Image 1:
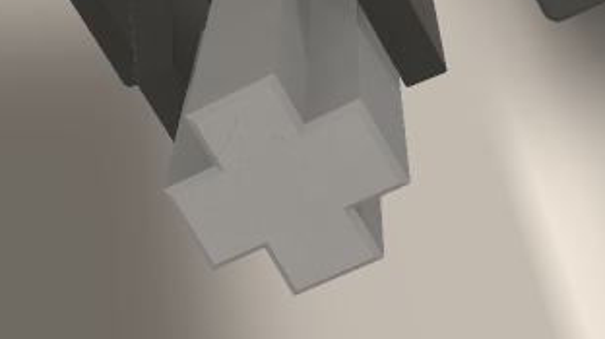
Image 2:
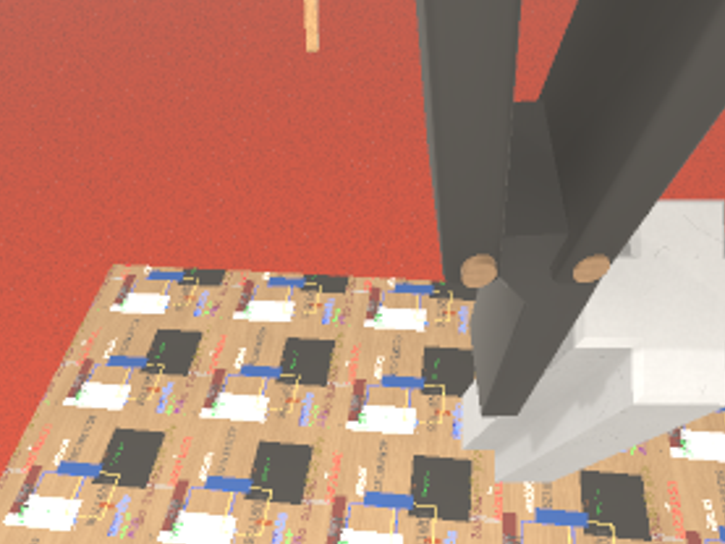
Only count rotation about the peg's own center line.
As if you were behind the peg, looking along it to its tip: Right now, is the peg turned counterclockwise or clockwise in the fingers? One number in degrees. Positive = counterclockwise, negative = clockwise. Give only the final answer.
-3
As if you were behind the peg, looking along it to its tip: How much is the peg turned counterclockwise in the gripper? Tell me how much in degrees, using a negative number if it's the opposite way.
-3
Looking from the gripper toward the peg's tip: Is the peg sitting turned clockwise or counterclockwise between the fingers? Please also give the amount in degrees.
clockwise, 3°
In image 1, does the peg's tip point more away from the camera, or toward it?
toward
